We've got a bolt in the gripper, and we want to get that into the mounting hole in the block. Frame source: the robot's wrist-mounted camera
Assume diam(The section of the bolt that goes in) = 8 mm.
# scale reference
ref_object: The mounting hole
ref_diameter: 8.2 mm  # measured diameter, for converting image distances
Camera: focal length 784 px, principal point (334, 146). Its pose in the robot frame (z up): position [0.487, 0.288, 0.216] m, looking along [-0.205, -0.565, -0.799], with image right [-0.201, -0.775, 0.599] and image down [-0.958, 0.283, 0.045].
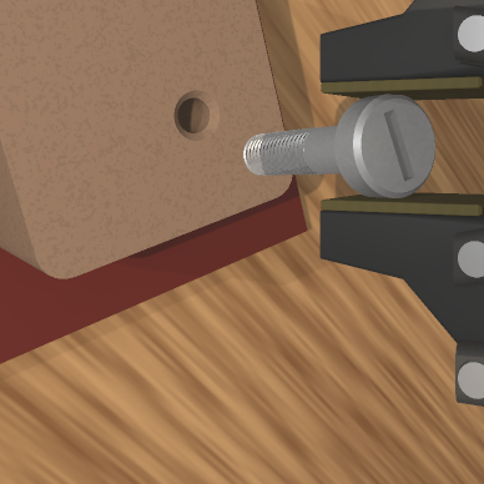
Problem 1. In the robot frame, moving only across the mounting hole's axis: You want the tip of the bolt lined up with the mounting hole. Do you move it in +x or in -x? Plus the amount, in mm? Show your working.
Move down in the image ≈ -7.2 mm, along [-0.94, 0.33, 0.00]
Move away from the camera ≈ 5.6 mm, along [-0.33, -0.94, 0.00]
x: -7.2 × -0.94 + 5.6 × -0.33 = 4.9 mm
So: +x, 4.9 mm

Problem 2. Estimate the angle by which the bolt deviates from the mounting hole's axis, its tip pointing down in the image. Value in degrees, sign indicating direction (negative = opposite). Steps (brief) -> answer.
Tip at (261, 154)
30 mm back along its center line: (353, 148)
If it were straight, that would be at (361, 164)
The difference has a component of 16.0 px up in the image
At about 6.4 px/mm, that's 16.0 / 6.4 = 2.5 mm
Its back end leans asin(2.5 / 30) = 5° that way, so its tip points down in the image
So: 5

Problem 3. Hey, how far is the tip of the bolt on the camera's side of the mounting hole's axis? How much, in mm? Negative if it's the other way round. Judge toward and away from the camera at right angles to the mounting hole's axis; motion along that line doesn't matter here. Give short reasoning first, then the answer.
Tip at (261, 154), mounting hole at (197, 115)
Gap along the axis ≈ 37.9 mm
Pushed straight in, it lands at (173, 145)
Its miss has a component of 22.3 px towards the camera
Scale that way ≈ 4.01 px/mm
Offset = 22.3 / 4.01 = 5.6 mm
So: 5.6

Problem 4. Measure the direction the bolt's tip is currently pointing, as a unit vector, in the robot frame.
[-0.10, -0.02, -1.00]

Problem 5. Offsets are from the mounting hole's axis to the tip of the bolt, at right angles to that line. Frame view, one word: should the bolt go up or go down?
up

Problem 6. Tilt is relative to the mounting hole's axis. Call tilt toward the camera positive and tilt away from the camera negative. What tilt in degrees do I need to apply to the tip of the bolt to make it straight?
+3°

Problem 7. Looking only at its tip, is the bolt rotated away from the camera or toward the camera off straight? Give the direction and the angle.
Away from the camera, 3°

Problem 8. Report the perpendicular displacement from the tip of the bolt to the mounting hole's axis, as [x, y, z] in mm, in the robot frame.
[4.9, -7.6, 0.0]

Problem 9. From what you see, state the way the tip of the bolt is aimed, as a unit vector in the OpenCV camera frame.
[-0.56, 0.04, 0.83]

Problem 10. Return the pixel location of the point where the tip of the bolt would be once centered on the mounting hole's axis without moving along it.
(288, 118)
